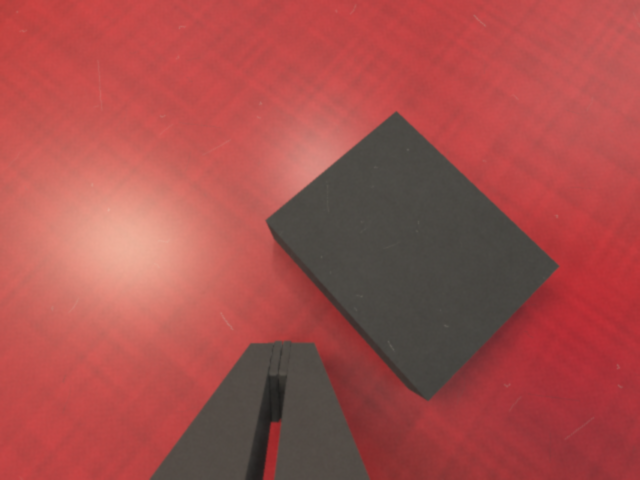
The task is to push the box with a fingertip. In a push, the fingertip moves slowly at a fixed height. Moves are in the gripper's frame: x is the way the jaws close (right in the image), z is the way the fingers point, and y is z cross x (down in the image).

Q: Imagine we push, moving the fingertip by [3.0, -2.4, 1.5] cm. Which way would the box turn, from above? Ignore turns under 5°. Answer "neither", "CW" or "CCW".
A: neither

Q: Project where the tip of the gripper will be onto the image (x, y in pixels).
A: [381, 270]
